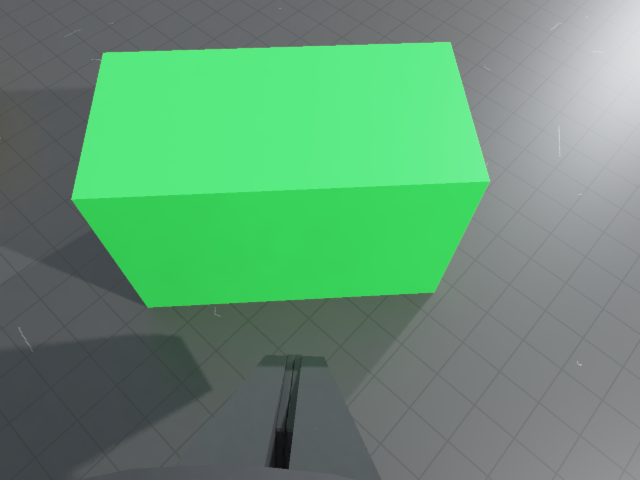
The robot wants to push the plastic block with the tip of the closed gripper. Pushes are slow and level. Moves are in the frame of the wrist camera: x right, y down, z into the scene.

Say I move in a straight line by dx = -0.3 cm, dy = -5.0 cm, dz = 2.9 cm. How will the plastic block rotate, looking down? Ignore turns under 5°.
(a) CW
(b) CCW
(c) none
c
